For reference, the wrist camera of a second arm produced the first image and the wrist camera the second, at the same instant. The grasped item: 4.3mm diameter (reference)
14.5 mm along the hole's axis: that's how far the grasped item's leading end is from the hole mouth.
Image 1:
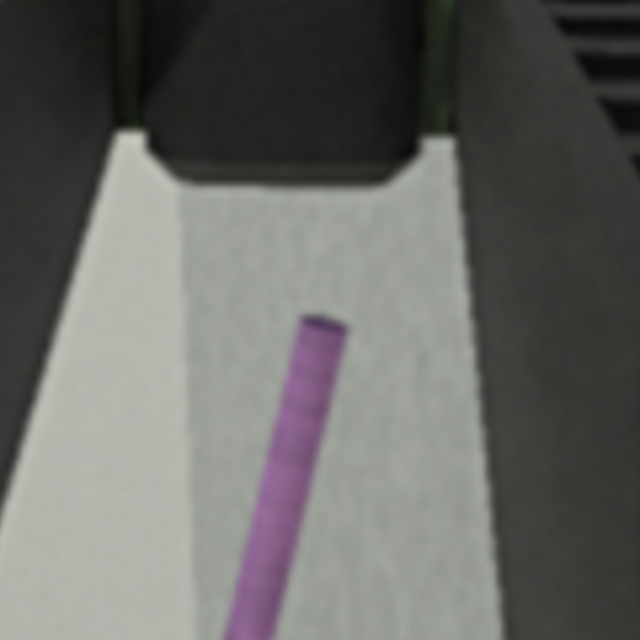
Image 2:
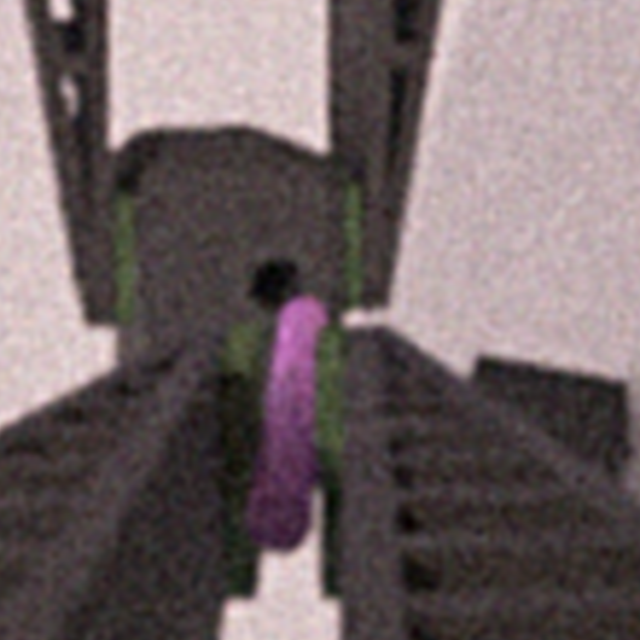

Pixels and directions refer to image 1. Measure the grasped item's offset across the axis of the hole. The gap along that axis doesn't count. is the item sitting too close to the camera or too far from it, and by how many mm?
too far from the camera, 1.3 mm
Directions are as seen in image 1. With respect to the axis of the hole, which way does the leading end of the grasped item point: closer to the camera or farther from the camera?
Closer
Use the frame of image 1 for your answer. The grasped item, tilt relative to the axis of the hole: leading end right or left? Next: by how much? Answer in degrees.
Right, 12°
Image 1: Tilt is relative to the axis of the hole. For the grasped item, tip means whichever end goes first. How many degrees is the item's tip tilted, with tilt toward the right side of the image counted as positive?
12°
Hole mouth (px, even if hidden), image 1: [326, 156]
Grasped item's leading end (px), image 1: [324, 323]
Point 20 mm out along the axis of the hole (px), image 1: [322, 393]
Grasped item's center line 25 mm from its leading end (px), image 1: [257, 602]
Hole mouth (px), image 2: [277, 285]
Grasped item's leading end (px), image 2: [304, 320]
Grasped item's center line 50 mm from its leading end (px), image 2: [288, 453]
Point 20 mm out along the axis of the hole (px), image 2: [314, 315]
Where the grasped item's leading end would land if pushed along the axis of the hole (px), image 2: [277, 298]
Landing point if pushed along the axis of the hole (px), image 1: [327, 153]
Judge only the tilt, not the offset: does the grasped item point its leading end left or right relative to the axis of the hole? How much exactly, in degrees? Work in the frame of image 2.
Right, 12°
